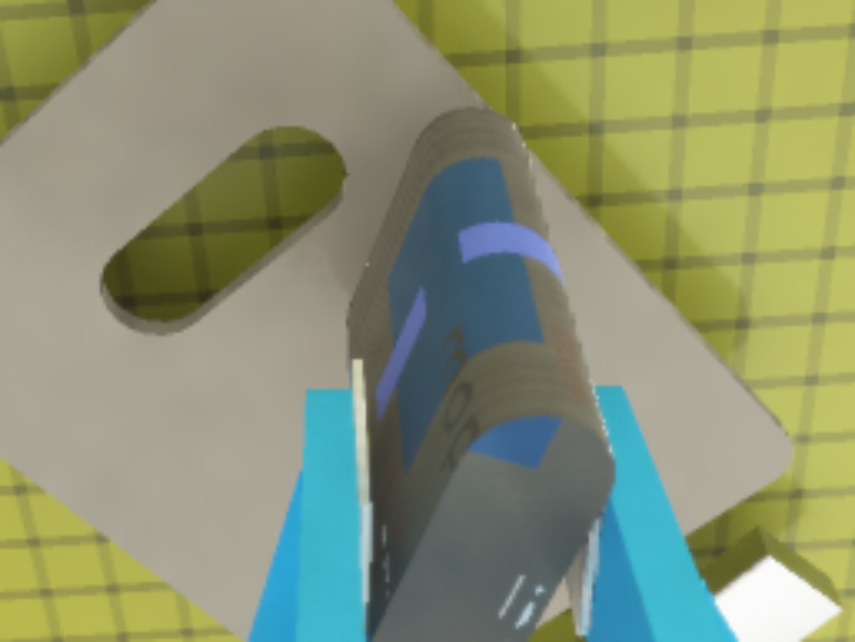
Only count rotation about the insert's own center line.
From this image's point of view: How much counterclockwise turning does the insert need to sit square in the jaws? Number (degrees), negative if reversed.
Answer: 19.1
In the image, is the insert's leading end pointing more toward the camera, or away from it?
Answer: Away
